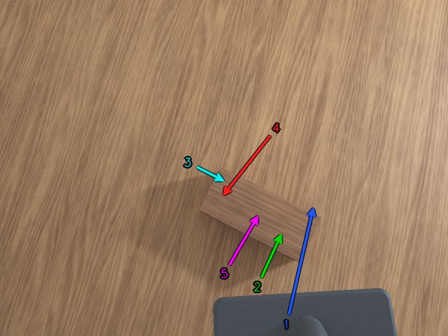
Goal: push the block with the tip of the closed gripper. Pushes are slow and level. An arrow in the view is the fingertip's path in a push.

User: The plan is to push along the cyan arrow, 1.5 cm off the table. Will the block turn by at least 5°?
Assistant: No.
